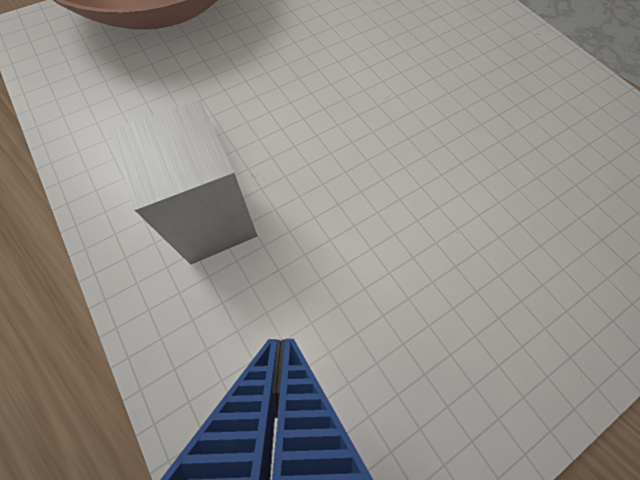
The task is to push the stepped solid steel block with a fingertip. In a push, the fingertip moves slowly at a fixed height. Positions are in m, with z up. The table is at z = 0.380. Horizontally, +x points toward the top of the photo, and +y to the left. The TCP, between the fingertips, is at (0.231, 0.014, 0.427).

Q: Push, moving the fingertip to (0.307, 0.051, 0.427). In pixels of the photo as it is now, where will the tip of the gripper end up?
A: (205, 170)

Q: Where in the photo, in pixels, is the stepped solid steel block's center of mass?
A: (191, 180)

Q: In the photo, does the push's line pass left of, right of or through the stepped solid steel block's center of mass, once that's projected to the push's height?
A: Right of it

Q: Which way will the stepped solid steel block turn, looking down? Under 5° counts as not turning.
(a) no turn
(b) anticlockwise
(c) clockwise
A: b
